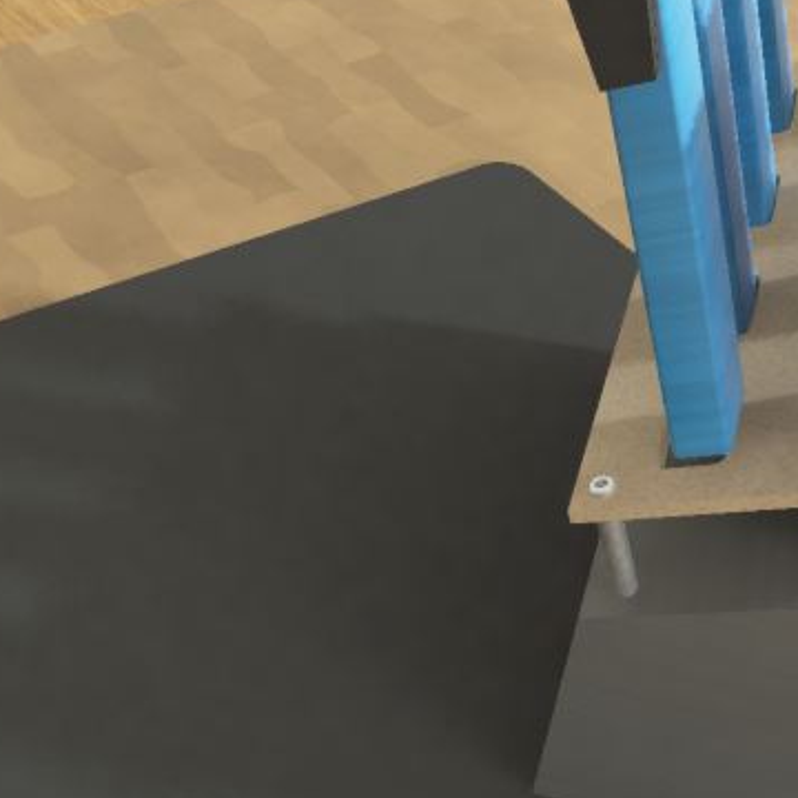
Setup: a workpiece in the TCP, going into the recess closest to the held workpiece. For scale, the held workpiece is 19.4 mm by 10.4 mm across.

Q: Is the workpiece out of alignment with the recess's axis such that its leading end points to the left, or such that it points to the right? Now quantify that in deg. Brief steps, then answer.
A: Leading end at (709, 426)
50 mm back along its center line: (668, 168)
If it were straight, that would be at (668, 168)
The difference has a component of 0.0 px to the right
At about 6.69 px/mm, that's 0.0 / 6.69 = 0.0 mm
Its back end leans asin(0.0 / 50) = 0° that way
=> 0°
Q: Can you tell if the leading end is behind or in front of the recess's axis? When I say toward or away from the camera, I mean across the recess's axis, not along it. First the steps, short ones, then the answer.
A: Leading end at (709, 426), recess at (696, 430)
Gap along the axis ≈ 1.9 mm
Pushed straight in, it lands at (711, 434)
Its miss has a component of 7.8 px toward the viewer
Scale that way ≈ 3.18 px/mm
Offset = 7.8 / 3.18 = 2.5 mm
=> In front
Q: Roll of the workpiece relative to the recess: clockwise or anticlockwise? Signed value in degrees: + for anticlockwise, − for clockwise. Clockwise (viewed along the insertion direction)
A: -1
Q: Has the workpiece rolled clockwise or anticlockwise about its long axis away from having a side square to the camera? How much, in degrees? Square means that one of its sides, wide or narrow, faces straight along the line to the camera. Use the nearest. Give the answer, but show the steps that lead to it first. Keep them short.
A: Across its leading end, its midline runs from (685, 428) to (734, 424)
Square to the camera, that would run from (685, 431) to (734, 420)
So it's rolled about 13° clockwise
=> 13° clockwise
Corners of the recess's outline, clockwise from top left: (674, 400), (733, 394), (720, 461), (658, 466)
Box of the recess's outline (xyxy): [658, 394, 733, 466]
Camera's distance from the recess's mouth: 28.1 cm
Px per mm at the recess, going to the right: 5.7
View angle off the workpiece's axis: 55°
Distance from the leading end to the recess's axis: 3.4 mm
